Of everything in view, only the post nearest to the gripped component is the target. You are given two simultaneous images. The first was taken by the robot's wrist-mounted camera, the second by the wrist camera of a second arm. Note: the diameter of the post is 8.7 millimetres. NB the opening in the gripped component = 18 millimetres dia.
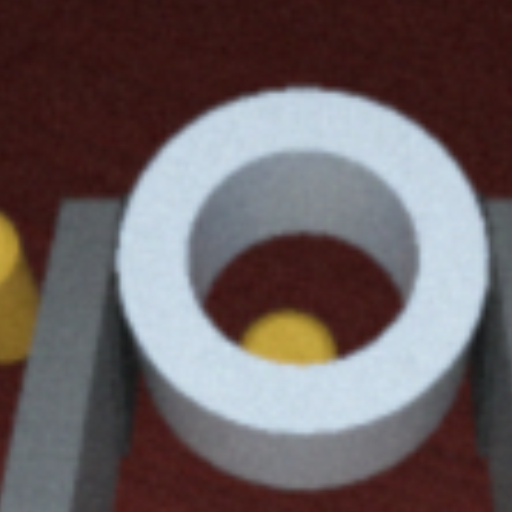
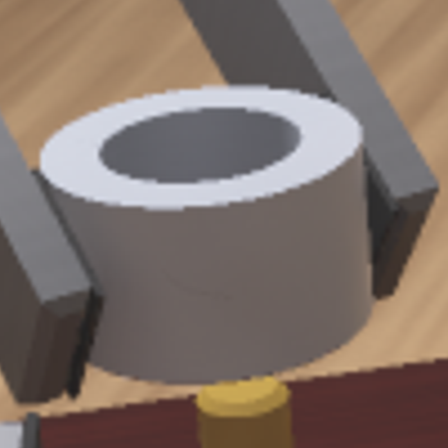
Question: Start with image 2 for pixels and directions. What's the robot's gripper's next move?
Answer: It's lined up and straight, so slide it straight on.
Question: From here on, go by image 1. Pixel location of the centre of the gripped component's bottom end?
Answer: (303, 328)
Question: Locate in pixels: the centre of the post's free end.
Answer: (287, 353)
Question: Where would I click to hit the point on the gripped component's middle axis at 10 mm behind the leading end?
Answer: (303, 286)
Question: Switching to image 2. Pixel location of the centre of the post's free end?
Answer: (241, 386)
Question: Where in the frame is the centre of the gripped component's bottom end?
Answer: (217, 316)
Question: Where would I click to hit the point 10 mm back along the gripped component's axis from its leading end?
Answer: (207, 215)
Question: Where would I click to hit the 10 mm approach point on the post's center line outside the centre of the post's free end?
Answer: (231, 287)
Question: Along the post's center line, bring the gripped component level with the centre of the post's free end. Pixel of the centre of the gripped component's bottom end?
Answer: (225, 389)
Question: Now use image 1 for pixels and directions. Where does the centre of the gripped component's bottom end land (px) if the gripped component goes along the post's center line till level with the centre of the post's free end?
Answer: (304, 356)
